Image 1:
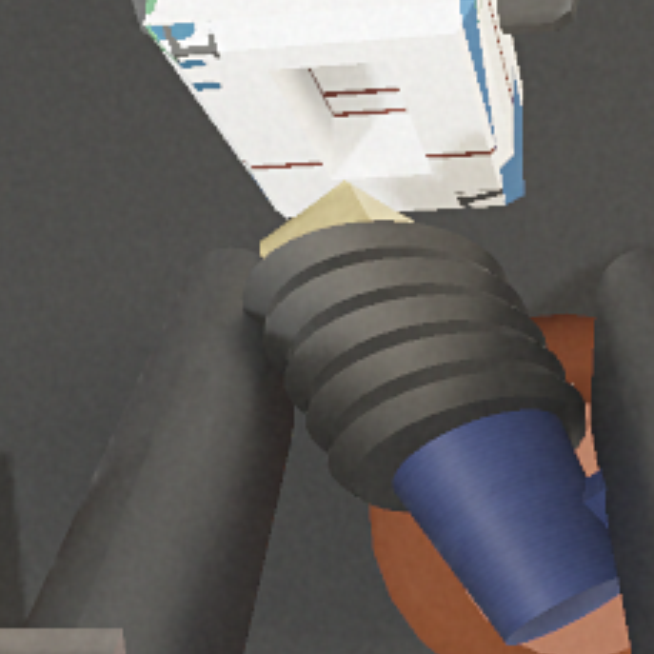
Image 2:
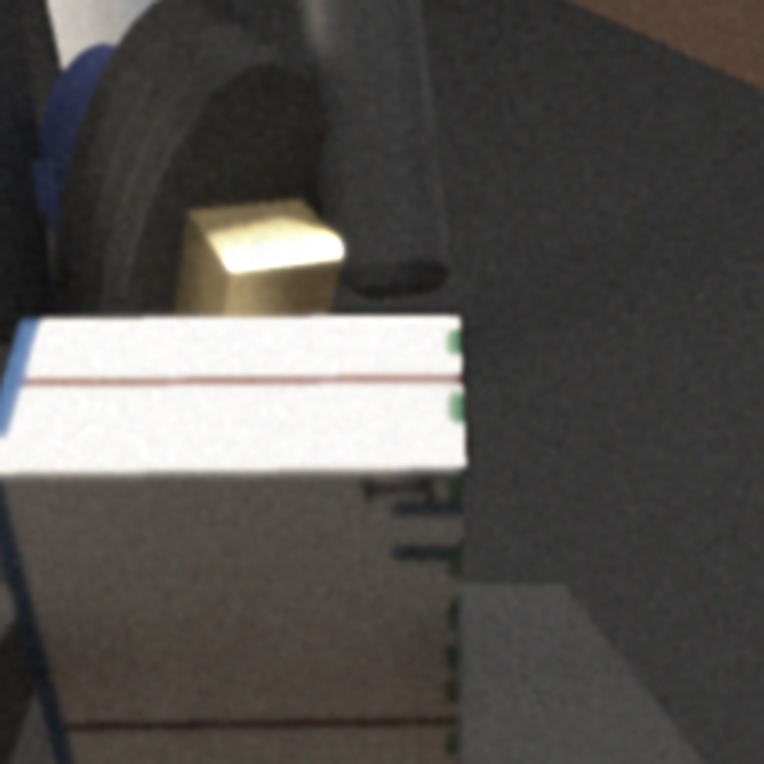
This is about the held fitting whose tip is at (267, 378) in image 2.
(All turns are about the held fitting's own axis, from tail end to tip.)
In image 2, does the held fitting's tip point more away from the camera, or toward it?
toward
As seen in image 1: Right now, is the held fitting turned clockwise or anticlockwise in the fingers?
anticlockwise
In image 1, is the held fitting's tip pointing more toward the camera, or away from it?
away
